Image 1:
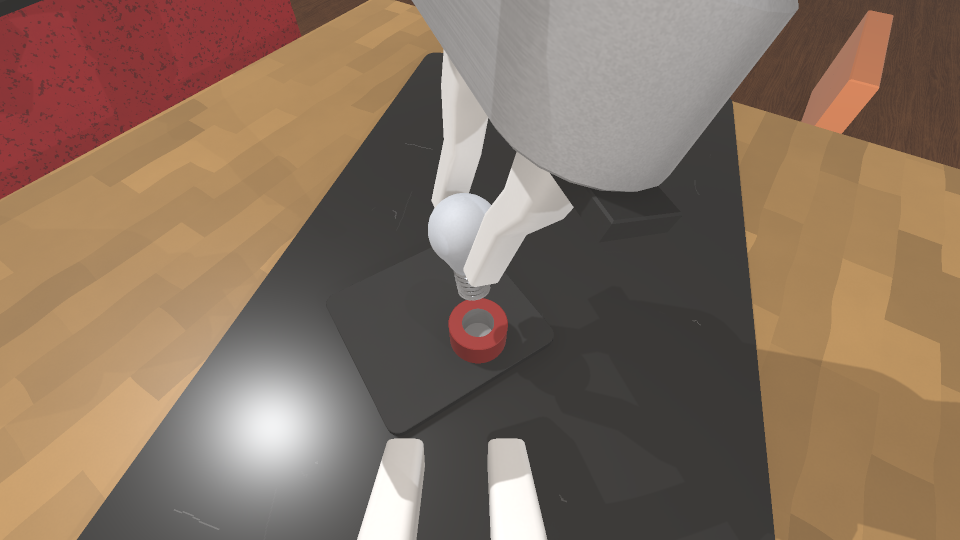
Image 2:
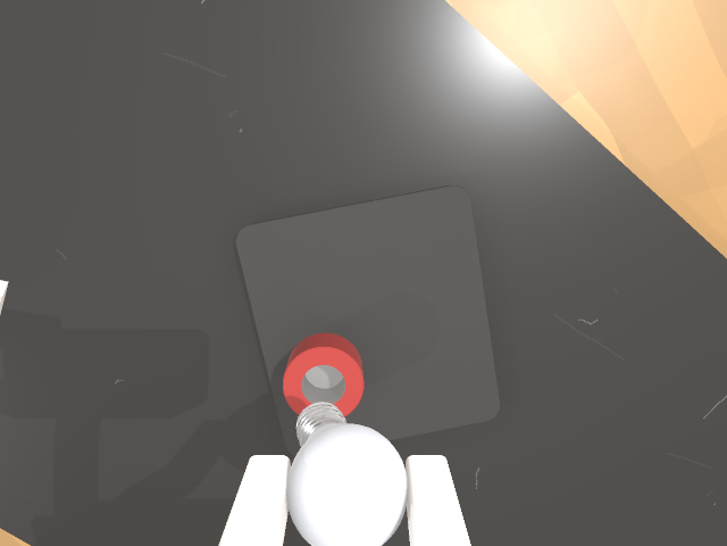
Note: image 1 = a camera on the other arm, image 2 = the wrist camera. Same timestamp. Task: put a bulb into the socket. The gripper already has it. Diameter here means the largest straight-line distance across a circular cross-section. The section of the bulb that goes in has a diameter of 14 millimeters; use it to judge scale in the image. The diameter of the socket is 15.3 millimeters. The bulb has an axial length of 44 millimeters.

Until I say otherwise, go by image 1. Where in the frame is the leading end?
(474, 289)
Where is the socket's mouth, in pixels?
(478, 322)
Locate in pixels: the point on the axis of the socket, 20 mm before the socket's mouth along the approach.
(478, 299)
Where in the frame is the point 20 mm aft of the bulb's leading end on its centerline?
(467, 252)
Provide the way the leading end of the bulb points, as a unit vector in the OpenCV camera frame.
[0.13, 0.75, 0.65]
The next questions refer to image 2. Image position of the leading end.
(319, 423)
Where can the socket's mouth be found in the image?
(323, 385)
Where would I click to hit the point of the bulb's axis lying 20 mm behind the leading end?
(336, 461)
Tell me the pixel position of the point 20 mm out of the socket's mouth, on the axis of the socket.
(320, 414)
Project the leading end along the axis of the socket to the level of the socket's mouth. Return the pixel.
(323, 380)
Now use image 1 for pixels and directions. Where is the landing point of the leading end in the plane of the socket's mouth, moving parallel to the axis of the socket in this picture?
(474, 323)
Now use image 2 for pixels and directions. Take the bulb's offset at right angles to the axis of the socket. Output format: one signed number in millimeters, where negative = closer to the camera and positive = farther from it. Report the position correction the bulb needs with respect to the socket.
1.9
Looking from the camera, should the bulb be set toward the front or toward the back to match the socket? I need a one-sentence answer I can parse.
It should be set toward the back.
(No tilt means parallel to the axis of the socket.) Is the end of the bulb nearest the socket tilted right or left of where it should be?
left
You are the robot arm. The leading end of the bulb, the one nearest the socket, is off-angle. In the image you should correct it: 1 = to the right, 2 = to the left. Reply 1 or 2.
1
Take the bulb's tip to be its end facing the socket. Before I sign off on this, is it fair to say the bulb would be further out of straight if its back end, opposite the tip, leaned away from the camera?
No
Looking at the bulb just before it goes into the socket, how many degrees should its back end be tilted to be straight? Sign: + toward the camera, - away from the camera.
-3°
